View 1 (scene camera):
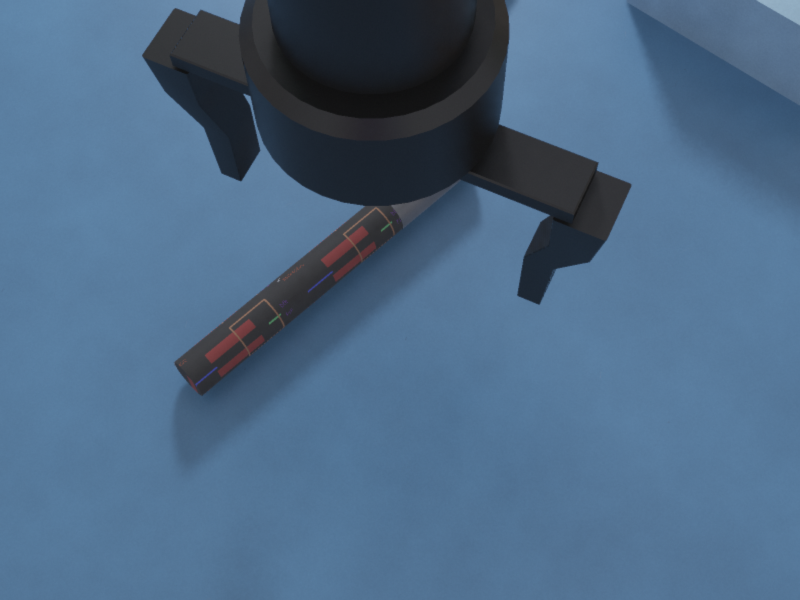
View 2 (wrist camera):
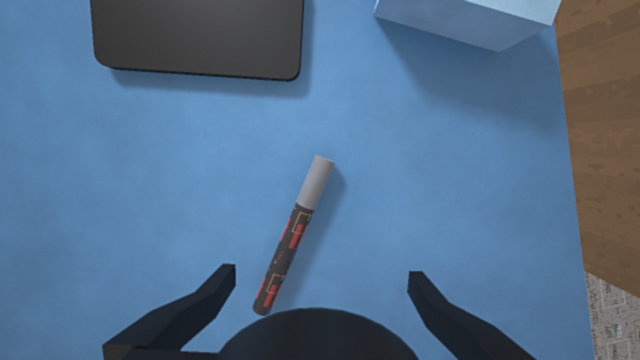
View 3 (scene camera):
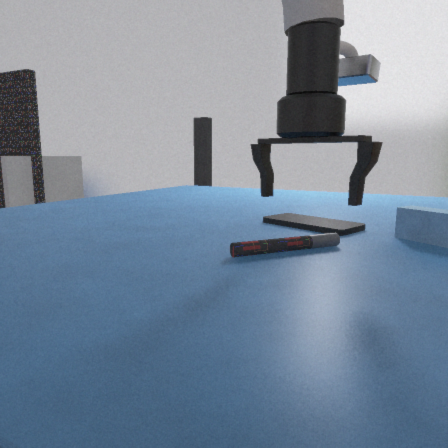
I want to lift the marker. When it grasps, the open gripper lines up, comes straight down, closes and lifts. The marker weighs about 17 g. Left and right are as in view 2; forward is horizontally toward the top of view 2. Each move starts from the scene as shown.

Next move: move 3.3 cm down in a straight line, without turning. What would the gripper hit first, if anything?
Nothing

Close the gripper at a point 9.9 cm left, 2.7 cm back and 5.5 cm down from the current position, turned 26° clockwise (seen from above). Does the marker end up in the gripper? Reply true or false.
false

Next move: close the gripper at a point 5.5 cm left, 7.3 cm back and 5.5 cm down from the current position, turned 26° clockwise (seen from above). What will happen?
The fingers miss it, and close on air.

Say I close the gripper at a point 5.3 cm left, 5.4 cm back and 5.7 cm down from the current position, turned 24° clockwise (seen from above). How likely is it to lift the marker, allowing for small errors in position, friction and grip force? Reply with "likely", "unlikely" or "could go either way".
likely

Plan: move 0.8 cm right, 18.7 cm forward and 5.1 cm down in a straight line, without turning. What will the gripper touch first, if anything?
The block

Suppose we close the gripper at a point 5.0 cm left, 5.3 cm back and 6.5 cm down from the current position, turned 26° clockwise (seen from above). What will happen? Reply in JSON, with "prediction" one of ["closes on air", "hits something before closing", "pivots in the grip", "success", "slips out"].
{"prediction": "hits something before closing"}

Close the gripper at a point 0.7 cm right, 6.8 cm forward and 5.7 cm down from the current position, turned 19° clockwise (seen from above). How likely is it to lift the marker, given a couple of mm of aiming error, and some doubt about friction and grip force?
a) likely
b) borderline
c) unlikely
a

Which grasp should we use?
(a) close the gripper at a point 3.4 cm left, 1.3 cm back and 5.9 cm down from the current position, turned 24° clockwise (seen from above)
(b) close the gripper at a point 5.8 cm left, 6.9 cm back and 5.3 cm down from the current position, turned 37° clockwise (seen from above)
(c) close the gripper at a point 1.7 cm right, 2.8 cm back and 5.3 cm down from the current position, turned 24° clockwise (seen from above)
(a)

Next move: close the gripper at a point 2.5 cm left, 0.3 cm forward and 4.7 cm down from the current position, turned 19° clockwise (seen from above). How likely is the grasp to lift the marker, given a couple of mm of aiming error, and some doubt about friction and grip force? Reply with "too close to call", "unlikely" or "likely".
unlikely

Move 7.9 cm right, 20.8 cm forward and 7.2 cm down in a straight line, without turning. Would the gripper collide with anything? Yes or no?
Yes
